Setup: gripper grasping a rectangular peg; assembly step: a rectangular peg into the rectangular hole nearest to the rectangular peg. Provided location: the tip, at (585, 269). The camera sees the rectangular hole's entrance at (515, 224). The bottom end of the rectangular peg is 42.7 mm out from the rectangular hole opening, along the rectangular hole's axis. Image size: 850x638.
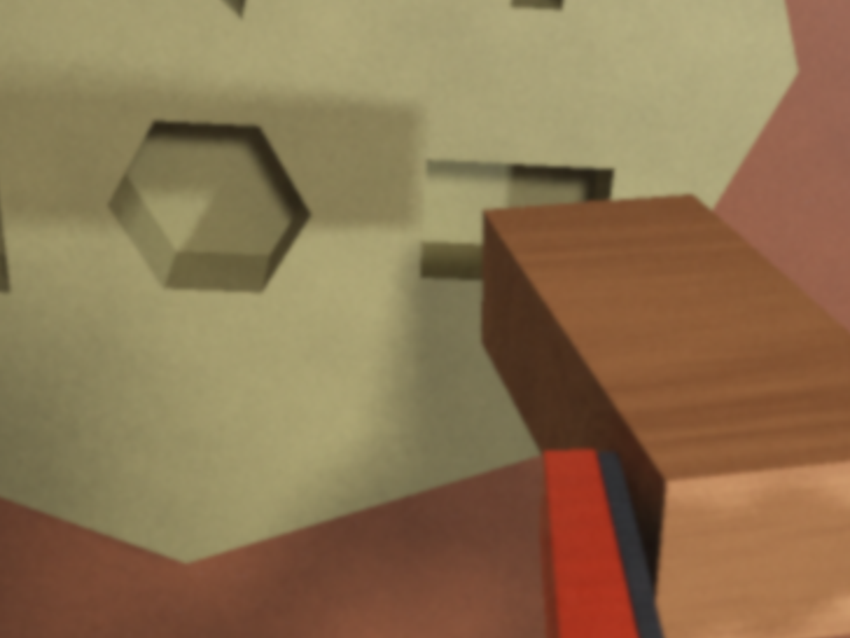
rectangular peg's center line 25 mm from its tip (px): (639, 337)
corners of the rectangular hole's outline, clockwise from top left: (426, 159), (615, 168), (598, 286), (419, 278)
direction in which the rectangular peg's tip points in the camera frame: [-0.19, -0.50, 0.84]
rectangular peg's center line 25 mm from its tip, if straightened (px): (608, 345)
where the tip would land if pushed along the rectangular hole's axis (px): (555, 171)
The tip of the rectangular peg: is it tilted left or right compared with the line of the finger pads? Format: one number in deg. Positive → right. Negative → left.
-9
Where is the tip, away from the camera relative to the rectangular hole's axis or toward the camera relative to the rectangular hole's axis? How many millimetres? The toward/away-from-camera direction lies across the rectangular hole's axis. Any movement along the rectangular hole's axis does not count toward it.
7.5 mm toward
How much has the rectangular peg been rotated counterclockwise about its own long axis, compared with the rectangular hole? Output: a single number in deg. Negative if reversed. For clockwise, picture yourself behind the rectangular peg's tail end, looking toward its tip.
4
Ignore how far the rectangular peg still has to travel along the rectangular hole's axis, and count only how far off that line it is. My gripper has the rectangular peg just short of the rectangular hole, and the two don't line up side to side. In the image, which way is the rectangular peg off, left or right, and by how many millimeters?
Right, 9.2 mm
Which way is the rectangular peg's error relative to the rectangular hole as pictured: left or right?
Right
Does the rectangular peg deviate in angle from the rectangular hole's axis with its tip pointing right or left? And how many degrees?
10° left
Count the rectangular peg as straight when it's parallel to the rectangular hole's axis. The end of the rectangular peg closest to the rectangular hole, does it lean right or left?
It leans left.
